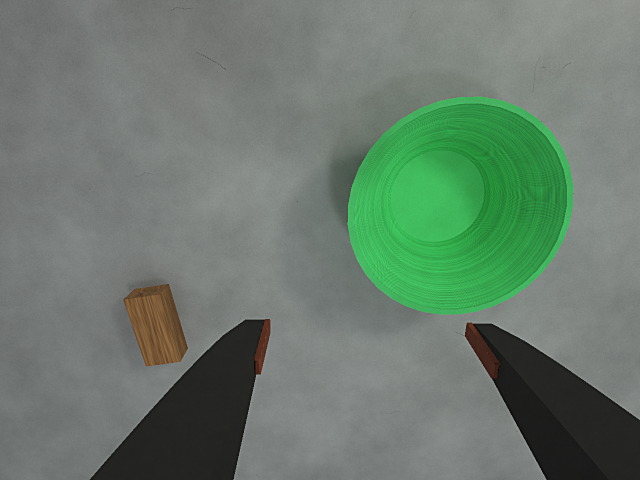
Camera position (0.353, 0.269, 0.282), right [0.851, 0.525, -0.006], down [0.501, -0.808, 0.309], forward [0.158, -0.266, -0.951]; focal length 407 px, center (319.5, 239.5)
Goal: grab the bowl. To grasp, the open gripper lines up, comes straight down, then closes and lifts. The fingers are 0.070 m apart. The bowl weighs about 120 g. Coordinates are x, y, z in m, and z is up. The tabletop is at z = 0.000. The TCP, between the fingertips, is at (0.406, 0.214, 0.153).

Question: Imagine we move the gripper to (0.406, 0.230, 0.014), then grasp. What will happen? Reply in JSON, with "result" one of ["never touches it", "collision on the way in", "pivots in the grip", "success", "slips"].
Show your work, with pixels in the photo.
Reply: Open fingertips: (307, 204) and (411, 205)
Their height above the table: 0.014 m
Way in: clear.
The fingers overlap it by 0.038 m from their tips.
Width at the pads: 0.024 m
Once gripped, the pads press on it about 15° from head-on.
Weight: about 120 g
Center of mass: (445, 203), 0.053 m horizontally from the middle of where it's gripped
That's more twist than the pads can resist.
Answer: {"result": "pivots in the grip"}

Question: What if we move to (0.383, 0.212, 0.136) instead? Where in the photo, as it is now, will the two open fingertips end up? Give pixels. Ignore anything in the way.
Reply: (221, 281) and (401, 284)

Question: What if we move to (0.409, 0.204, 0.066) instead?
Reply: (284, 264) and (407, 266)

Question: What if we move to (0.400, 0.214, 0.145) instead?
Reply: (259, 307) and (445, 310)

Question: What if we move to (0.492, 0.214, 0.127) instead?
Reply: (441, 385) and (596, 387)

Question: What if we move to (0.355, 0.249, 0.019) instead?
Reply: (252, 137) and (363, 139)

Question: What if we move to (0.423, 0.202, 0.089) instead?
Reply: (301, 295) and (435, 297)

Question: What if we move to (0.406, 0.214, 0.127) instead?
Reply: (278, 294) and (444, 297)

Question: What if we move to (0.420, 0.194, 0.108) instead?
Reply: (285, 323) and (430, 325)
